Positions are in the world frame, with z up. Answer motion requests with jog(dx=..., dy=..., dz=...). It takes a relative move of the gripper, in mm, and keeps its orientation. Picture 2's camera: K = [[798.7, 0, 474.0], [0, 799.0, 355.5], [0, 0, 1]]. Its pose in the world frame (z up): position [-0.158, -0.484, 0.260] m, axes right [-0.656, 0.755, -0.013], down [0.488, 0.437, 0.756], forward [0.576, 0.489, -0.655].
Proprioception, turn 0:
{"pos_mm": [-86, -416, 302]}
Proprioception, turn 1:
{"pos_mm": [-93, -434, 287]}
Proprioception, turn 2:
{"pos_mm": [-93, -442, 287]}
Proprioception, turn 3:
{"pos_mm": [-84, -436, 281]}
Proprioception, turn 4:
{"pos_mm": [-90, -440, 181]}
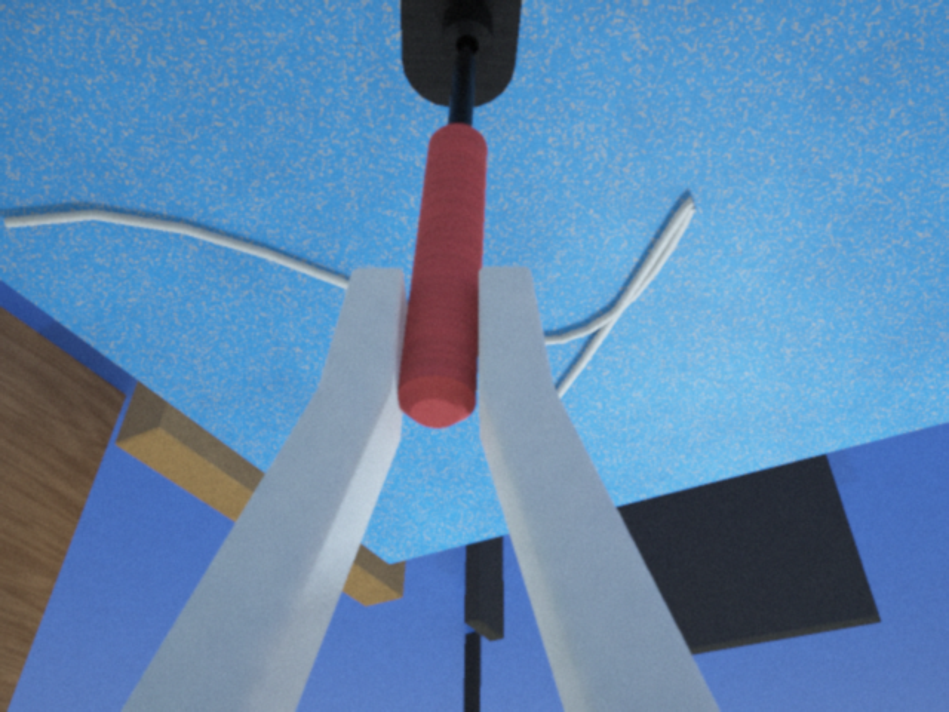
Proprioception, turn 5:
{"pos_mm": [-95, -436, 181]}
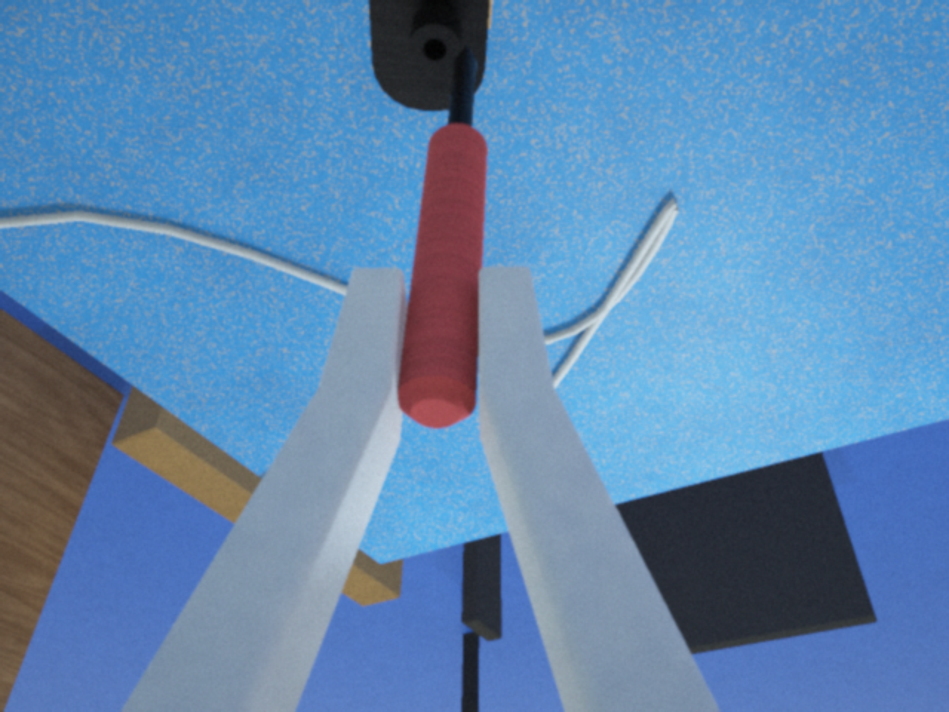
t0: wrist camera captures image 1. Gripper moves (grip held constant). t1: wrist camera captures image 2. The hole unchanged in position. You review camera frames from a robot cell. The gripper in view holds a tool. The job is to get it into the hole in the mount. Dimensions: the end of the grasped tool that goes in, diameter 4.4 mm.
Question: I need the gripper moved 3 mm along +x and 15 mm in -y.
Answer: jog(dx=3, dy=-15, dz=0)
